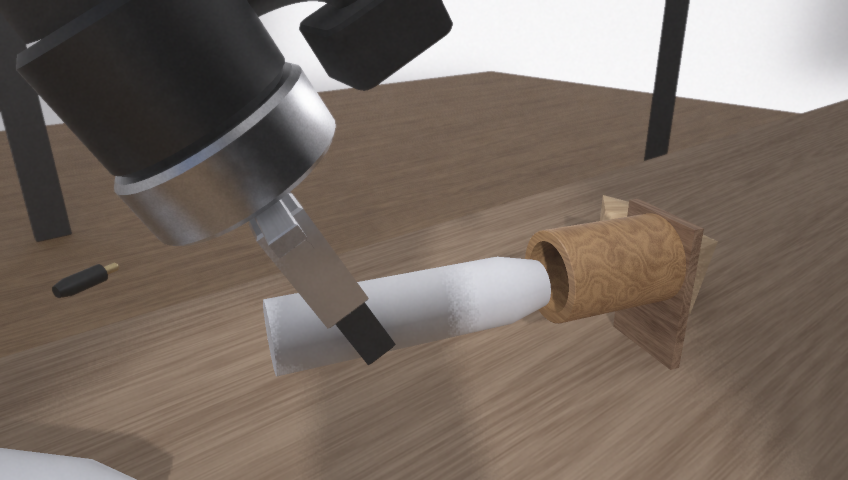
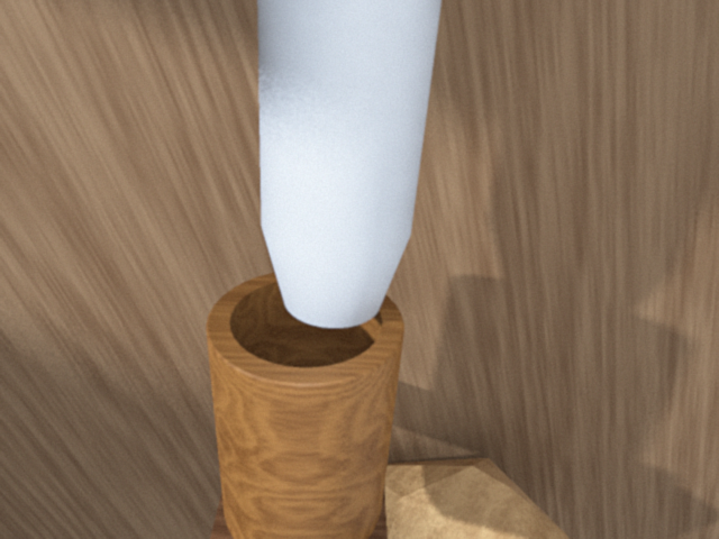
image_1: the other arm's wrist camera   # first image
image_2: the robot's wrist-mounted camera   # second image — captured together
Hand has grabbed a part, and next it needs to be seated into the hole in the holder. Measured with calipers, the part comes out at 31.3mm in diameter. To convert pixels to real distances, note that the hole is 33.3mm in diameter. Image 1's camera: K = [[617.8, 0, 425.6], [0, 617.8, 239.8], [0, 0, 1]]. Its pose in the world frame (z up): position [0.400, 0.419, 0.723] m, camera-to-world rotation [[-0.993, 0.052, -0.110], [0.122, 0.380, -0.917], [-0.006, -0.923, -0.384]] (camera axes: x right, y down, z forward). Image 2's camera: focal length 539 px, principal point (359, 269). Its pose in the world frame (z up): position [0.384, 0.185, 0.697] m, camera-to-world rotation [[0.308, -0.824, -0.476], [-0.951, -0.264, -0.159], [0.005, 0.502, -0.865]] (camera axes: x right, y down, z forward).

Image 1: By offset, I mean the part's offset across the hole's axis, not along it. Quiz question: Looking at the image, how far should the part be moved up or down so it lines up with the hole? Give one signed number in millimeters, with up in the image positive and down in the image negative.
+2 mm
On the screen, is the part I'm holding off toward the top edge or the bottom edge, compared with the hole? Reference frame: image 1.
bottom
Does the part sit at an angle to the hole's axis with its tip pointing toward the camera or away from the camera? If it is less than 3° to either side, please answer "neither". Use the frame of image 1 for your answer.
neither
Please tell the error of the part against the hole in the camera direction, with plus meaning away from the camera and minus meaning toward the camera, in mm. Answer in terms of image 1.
+7 mm
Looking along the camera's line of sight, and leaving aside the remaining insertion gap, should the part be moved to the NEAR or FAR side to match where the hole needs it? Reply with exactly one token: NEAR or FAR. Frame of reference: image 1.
NEAR
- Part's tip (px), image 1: (538, 283)
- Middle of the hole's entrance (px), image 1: (548, 277)
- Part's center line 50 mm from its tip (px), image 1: (438, 303)
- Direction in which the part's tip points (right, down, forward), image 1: [0.93, -0.16, 0.32]
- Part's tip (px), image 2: (332, 299)
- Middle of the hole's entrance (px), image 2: (307, 317)
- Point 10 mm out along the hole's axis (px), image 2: (307, 279)
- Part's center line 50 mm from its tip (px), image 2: (345, 69)
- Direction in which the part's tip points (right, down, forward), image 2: [-0.07, 0.87, 0.49]
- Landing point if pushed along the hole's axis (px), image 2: (332, 305)
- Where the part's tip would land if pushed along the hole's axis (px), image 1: (541, 282)
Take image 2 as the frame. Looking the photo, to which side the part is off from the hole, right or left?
Right
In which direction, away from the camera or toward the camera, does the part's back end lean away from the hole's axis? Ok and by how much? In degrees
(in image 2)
Away, 1°
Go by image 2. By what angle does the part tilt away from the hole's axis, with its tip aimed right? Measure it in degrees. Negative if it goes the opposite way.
-1
